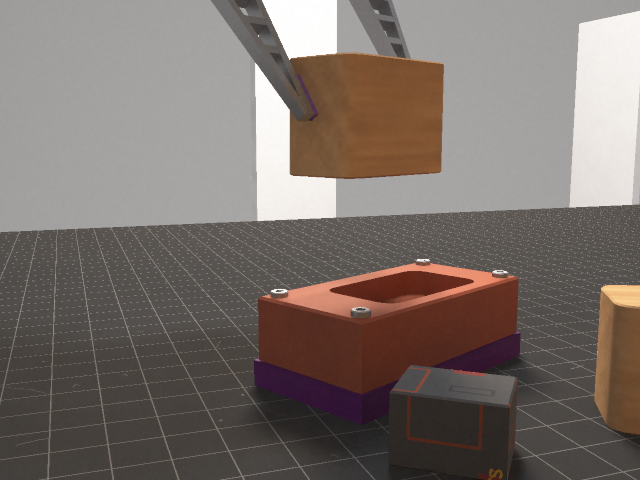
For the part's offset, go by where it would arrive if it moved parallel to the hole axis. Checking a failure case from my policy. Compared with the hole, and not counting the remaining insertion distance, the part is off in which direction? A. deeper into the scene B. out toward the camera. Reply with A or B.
B
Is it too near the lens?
Yes
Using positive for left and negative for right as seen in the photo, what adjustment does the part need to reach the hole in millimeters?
-14.3 mm
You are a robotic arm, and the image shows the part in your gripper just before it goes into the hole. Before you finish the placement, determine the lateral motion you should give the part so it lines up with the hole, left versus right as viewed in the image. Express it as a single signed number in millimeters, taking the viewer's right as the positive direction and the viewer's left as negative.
+14.3 mm
